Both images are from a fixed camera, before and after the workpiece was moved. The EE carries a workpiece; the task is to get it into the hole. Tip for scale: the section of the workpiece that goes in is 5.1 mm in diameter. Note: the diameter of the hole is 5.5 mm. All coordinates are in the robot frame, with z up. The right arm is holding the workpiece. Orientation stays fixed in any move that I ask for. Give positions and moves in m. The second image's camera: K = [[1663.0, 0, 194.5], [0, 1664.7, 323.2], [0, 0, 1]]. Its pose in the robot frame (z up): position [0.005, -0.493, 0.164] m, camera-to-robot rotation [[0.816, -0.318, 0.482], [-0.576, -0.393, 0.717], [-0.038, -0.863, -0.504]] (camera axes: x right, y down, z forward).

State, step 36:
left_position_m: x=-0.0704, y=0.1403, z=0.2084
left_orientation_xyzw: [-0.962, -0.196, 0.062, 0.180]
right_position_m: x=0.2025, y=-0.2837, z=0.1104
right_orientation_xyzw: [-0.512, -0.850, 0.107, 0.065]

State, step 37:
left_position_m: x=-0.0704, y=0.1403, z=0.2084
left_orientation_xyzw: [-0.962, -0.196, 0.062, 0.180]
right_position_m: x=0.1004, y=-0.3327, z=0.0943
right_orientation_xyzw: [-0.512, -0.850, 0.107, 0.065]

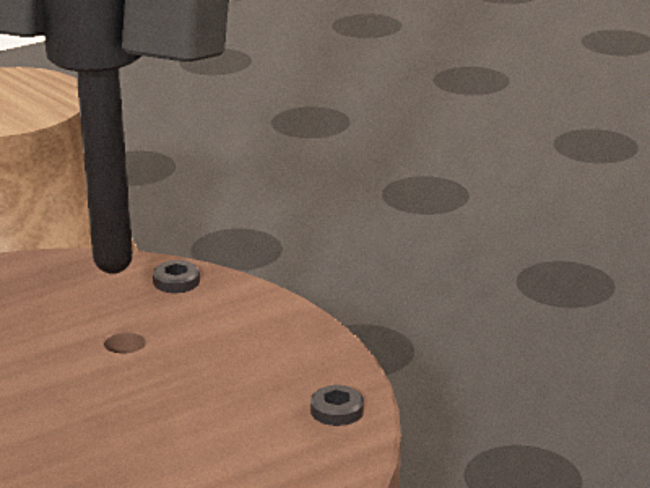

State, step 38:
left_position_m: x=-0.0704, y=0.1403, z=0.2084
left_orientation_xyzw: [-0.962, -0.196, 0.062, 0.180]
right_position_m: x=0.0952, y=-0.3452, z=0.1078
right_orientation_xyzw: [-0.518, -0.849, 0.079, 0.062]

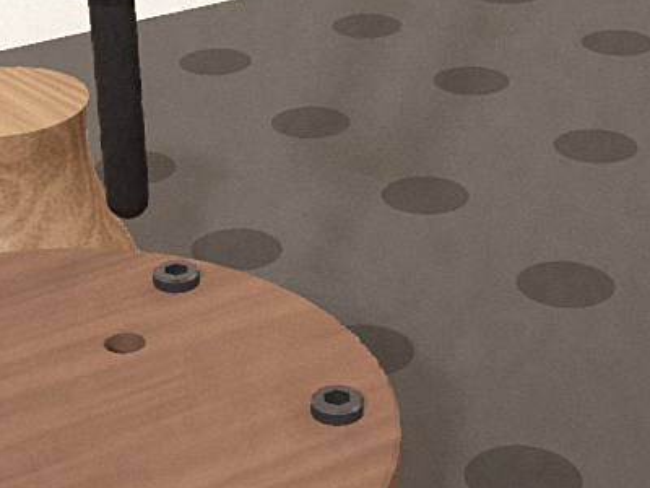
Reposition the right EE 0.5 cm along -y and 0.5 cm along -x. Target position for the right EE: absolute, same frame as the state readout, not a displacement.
x=0.0902, y=-0.3502, z=0.1078
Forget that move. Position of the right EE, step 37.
x=0.1004, y=-0.3327, z=0.0943
